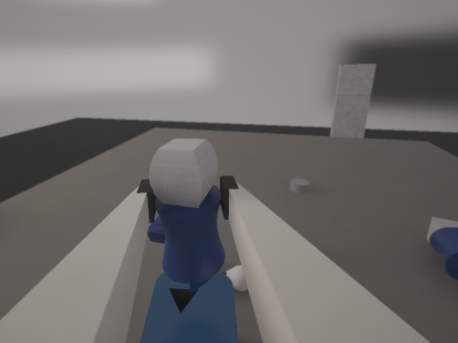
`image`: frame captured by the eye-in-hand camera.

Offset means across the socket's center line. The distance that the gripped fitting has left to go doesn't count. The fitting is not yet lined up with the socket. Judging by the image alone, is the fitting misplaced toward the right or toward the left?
Toward the right
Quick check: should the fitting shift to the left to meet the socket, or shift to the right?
It should shift to the left.
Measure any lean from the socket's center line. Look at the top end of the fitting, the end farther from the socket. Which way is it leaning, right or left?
Left
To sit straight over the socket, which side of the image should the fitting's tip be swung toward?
Left
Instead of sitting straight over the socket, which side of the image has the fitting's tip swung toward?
Right
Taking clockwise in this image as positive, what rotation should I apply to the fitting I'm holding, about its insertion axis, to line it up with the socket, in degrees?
-16°
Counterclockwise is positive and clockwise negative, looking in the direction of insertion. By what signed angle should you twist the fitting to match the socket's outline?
+16°
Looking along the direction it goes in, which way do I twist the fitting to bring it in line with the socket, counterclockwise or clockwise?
Twist it 16° counterclockwise.
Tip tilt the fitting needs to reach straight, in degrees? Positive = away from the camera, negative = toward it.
+2°
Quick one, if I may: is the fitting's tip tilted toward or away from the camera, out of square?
Toward
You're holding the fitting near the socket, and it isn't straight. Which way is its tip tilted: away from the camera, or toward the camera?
toward
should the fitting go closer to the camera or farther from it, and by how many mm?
farther from the camera, 7.2 mm
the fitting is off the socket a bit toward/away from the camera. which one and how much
toward, 7.2 mm
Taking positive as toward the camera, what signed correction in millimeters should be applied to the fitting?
-7.2 mm
